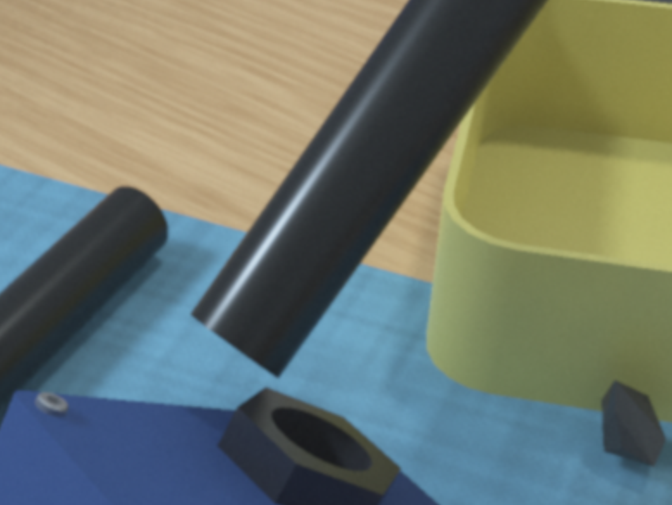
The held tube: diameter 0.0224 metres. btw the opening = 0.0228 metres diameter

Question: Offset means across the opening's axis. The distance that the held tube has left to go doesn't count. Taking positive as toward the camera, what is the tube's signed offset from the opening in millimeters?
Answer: -10 mm

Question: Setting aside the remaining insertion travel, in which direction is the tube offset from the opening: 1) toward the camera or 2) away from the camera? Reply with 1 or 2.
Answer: 2

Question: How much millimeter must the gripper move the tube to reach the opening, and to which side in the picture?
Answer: 24 mm to the right

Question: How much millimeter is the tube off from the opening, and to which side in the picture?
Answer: 24 mm to the left

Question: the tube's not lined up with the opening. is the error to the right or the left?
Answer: to the left

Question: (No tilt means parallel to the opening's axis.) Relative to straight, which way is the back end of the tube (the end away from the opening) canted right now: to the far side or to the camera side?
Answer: Far side

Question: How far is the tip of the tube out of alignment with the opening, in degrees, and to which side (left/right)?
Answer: 8 degrees, left

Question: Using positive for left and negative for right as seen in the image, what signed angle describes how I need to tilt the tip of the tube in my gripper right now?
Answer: -8°
